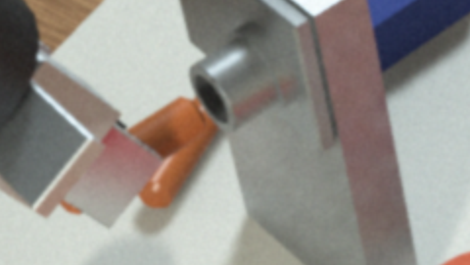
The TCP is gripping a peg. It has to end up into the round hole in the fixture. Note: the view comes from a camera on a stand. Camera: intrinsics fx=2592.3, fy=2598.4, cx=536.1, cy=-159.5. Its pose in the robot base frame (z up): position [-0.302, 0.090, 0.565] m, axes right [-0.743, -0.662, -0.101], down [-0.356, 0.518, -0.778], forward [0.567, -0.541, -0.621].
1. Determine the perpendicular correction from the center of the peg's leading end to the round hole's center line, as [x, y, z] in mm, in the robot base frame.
[0.0, 0.0, 1.2]

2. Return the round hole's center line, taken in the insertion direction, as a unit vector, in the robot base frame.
[-0.13, -0.99, 0.00]

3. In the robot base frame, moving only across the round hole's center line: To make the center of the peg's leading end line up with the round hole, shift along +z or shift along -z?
+z

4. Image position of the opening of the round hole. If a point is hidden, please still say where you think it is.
[211, 99]

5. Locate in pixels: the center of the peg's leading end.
[196, 112]

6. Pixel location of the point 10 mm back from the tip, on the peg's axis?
[165, 132]

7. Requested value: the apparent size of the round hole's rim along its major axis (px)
56

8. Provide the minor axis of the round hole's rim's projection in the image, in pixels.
18

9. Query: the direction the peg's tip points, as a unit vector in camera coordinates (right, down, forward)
[0.75, -0.47, 0.46]

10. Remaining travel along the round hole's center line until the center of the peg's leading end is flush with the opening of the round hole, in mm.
5.1 mm

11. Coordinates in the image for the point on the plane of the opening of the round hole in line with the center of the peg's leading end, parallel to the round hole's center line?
[212, 102]

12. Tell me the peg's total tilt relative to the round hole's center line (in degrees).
0.0
